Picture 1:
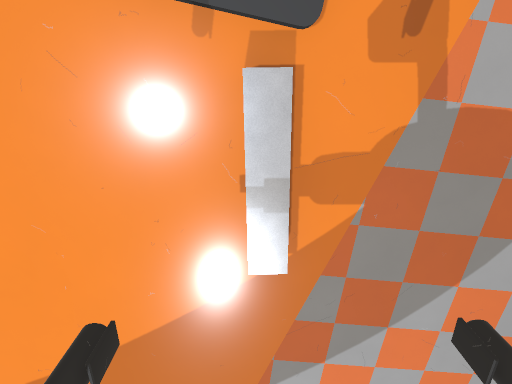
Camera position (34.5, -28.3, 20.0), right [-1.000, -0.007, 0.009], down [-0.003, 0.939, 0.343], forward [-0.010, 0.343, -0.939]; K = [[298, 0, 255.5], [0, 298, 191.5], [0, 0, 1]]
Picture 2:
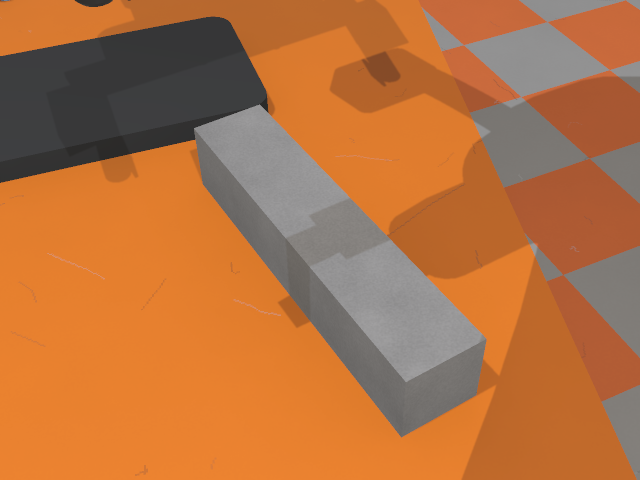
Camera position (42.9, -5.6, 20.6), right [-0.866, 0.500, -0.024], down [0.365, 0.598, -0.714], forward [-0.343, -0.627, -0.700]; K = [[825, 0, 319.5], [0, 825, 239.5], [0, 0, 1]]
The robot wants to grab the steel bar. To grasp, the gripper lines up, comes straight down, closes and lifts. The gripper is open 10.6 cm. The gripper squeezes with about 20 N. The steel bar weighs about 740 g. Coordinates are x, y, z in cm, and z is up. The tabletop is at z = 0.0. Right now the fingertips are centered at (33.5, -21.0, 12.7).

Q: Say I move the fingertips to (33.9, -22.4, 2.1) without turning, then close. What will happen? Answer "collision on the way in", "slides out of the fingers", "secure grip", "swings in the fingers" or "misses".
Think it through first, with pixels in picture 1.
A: Open fingertips: (179, 182) and (346, 181)
Their height above the table: 2.1 cm
Way in: clear.
The fingers overlap it by 0.6 cm from their tips.
Width at the pads: 2.6 cm
Once gripped, the pads press on it head-on.
Weight: about 740 g
Center of mass: (266, 177), 0.2 cm horizontally from the middle of where it's gripped
The pads can hold that.
Answer: secure grip

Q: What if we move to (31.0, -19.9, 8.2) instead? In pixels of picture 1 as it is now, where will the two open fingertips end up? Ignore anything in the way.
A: (213, 274) and (439, 272)

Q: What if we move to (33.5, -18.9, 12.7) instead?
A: (127, 378) and (439, 375)

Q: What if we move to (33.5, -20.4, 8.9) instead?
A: (156, 274) and (396, 272)

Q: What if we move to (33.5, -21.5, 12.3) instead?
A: (120, 307) and (449, 304)

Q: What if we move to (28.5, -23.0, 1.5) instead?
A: (265, 171) and (429, 170)

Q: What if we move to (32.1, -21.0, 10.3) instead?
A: (177, 284) and (449, 282)
